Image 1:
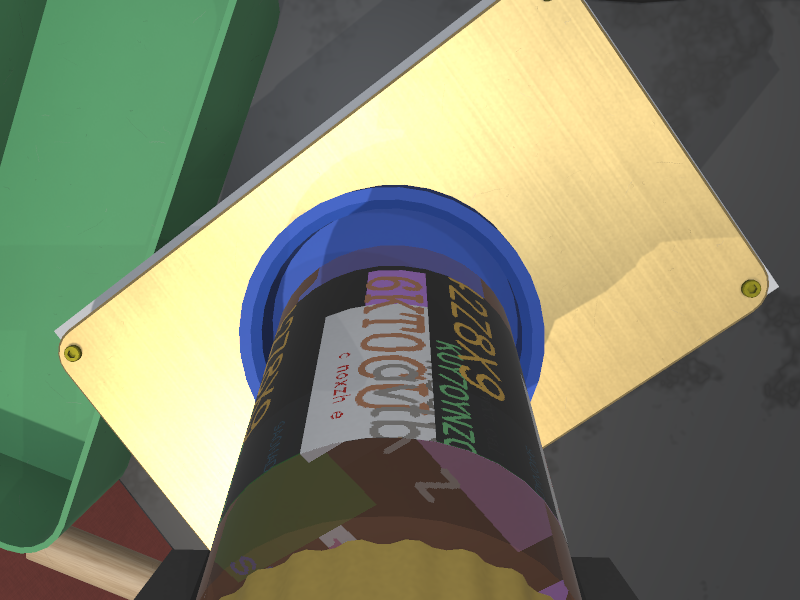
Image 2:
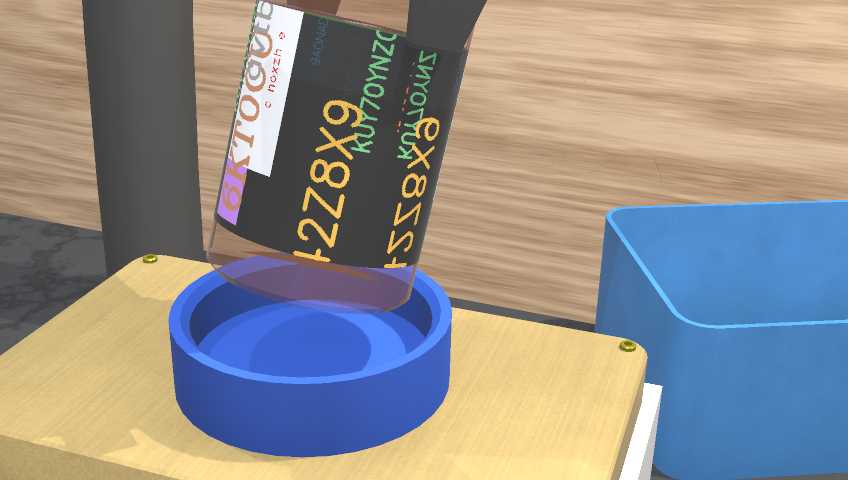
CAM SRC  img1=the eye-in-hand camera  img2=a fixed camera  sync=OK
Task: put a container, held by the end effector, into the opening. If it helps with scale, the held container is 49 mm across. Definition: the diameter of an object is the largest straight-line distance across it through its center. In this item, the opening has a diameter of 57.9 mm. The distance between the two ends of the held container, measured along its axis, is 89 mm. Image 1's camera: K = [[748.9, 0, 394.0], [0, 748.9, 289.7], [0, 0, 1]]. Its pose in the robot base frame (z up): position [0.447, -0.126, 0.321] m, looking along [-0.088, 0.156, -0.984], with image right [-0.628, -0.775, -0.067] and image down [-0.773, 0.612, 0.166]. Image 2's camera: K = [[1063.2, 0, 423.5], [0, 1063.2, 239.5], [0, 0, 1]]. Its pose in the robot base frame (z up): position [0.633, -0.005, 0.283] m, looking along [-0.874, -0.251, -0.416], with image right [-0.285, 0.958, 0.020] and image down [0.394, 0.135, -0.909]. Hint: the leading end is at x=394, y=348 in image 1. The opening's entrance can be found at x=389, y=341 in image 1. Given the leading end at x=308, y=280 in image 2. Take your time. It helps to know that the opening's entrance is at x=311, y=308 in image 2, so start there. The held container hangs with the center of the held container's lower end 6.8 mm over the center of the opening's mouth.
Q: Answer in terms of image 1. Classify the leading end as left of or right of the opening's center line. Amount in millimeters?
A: 1.4 mm right

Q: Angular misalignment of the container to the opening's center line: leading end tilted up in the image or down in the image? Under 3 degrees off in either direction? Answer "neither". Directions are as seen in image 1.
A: Up

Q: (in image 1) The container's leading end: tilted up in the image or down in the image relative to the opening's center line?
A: Up

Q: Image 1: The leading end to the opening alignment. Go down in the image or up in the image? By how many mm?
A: 0.1 mm down

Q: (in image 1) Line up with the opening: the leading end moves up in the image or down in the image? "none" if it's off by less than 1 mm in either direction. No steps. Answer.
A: none

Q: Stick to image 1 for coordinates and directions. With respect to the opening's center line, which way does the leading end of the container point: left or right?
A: Left
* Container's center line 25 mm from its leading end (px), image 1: x=392, y=420
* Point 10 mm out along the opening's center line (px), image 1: x=386, y=353
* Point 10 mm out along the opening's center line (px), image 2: x=310, y=271
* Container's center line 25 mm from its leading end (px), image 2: x=330, y=179
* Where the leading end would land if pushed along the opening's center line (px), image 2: x=308, y=306
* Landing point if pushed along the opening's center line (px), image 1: x=396, y=341
